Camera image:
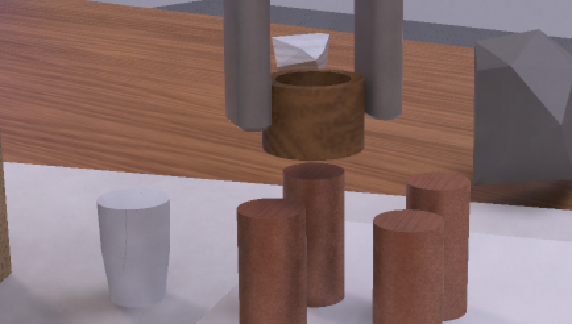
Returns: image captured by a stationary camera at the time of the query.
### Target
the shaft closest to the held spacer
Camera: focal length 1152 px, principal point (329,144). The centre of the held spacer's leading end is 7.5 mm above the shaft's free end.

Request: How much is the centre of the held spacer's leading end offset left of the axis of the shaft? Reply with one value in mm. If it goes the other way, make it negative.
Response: 0
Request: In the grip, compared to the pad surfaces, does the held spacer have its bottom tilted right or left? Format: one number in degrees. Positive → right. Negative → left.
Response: 0.0
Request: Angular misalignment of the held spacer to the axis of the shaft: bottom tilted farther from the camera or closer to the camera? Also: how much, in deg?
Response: closer, 0.1°
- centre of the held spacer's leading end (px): (313,147)
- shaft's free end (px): (313,170)
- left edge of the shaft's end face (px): (282,171)
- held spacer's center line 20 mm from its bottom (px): (313,80)
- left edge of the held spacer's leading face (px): (262,147)
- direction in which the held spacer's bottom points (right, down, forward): [0.00, 0.97, 0.25]
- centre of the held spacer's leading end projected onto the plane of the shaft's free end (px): (313,172)
